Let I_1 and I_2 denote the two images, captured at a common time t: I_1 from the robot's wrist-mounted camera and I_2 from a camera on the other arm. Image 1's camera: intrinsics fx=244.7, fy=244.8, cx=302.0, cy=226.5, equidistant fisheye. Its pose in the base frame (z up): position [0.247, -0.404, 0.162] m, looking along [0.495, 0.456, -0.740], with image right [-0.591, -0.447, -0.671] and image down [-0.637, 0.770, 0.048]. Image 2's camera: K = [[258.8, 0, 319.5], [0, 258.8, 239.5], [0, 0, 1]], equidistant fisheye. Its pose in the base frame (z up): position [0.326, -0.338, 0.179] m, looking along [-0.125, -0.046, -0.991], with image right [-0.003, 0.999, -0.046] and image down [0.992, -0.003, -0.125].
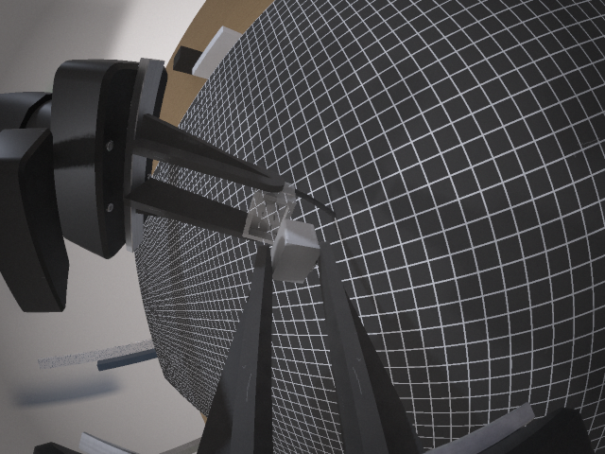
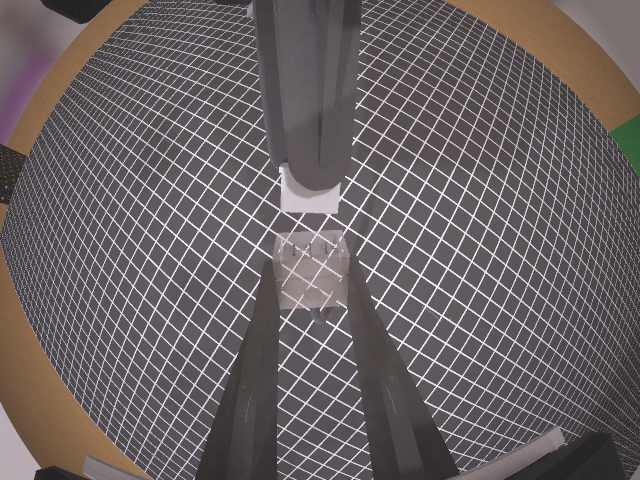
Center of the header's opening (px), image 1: (267, 220)
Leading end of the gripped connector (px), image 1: (291, 238)
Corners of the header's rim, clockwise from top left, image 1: (259, 197), (290, 206), (275, 242), (247, 234)
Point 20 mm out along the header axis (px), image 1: (265, 245)
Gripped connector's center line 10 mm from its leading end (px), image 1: (293, 254)
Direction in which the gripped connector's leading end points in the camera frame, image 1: [-0.13, -0.64, 0.75]
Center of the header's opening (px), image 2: (310, 243)
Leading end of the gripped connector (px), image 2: (308, 207)
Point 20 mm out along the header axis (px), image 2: (307, 191)
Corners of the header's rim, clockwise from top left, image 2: (281, 235), (337, 232), (342, 253), (279, 256)
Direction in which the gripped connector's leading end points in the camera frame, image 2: [-0.07, 0.92, 0.39]
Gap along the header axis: 9 mm
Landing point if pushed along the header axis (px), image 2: (309, 228)
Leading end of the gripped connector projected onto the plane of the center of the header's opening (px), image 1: (291, 227)
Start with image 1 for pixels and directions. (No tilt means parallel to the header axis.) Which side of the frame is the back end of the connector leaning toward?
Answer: Right
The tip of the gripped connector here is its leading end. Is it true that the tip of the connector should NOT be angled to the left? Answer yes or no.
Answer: yes
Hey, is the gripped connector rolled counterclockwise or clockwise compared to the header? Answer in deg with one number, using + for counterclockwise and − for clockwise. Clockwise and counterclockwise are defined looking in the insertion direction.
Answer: 1
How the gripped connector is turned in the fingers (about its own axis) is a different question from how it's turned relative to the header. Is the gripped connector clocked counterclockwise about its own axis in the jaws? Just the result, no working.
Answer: No
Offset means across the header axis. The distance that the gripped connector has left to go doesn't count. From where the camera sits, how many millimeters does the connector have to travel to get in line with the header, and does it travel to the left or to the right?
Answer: 11 mm, to the left
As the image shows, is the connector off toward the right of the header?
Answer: Yes
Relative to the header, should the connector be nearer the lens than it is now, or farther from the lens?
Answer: Nearer
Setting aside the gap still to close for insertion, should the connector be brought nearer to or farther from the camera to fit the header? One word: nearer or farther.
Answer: nearer
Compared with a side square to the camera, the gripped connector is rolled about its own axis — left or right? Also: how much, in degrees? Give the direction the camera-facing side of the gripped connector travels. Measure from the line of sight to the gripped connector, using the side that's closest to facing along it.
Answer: 25° right
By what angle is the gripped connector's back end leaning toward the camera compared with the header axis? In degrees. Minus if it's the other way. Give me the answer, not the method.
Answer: -8
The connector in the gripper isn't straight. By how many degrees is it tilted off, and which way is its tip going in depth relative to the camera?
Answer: 8°, tip toward the camera
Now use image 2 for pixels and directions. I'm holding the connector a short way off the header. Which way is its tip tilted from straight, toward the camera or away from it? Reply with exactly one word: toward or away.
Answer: toward
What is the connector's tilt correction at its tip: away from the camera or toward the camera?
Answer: The tip needs 6° away from the camera.
